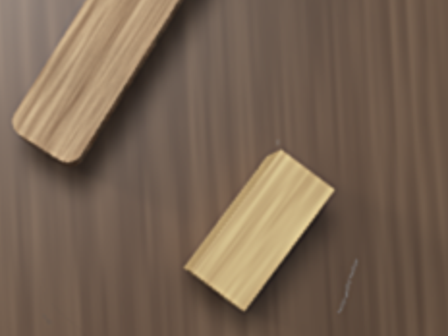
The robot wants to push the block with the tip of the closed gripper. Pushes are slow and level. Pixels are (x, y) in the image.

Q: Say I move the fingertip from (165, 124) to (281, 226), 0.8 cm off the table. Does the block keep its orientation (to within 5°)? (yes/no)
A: no
